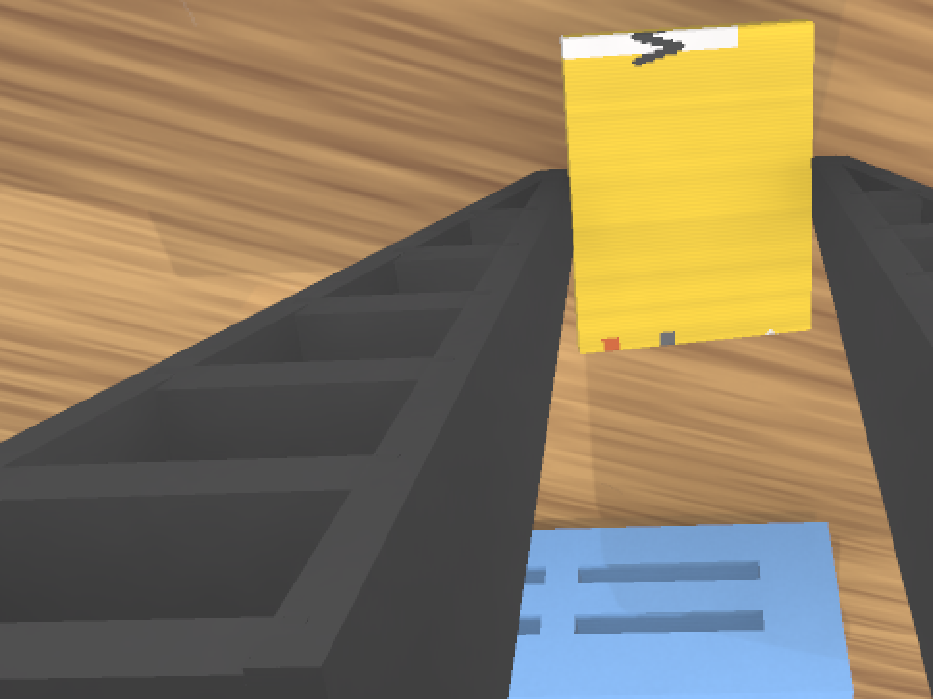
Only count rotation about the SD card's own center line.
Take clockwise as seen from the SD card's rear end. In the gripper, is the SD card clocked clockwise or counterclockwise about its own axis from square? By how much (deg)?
11.7 degrees counterclockwise
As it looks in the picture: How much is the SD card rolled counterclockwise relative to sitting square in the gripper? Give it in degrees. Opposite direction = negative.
11.7
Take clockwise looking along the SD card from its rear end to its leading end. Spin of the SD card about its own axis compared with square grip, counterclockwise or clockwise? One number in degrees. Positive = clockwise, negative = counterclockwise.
-11.7
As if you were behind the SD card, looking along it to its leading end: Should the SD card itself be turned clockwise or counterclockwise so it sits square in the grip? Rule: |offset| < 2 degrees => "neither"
Clockwise
